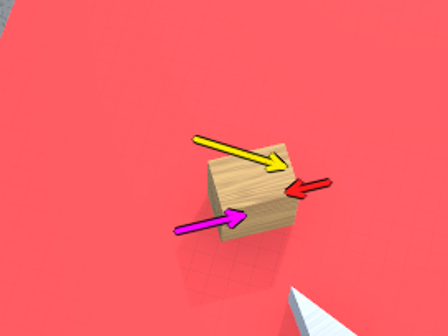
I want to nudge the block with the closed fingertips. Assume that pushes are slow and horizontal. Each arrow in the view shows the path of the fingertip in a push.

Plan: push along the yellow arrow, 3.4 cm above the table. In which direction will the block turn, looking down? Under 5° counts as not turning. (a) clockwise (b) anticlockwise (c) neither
a
